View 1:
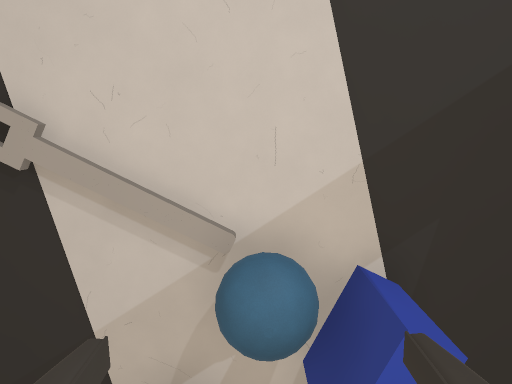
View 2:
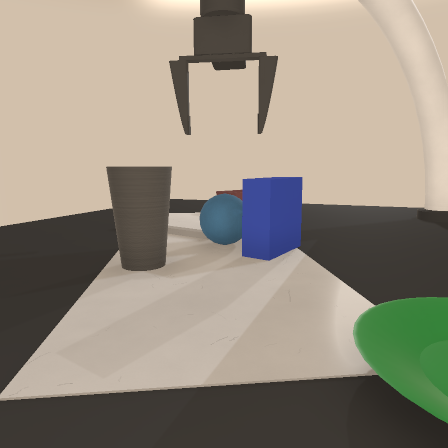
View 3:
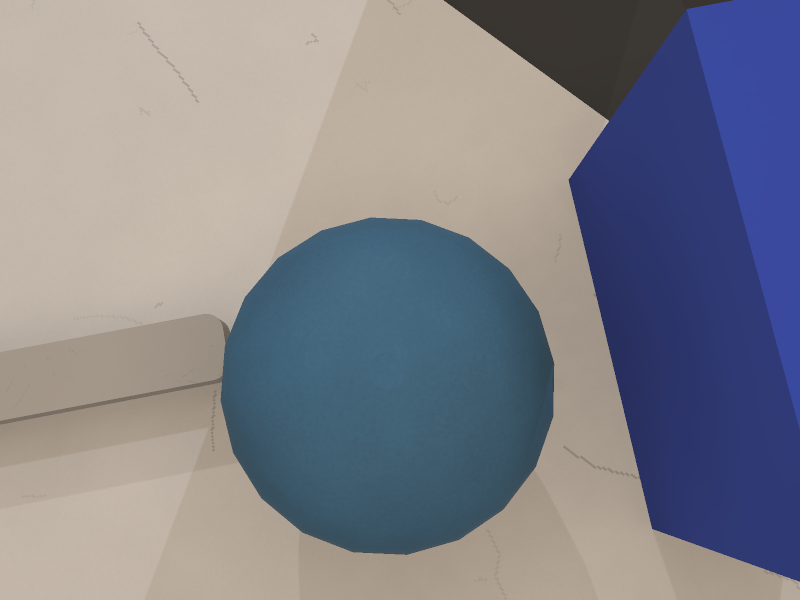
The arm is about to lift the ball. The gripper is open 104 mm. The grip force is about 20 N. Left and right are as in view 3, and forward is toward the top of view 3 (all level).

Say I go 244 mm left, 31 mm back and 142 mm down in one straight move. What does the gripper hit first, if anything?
Nothing
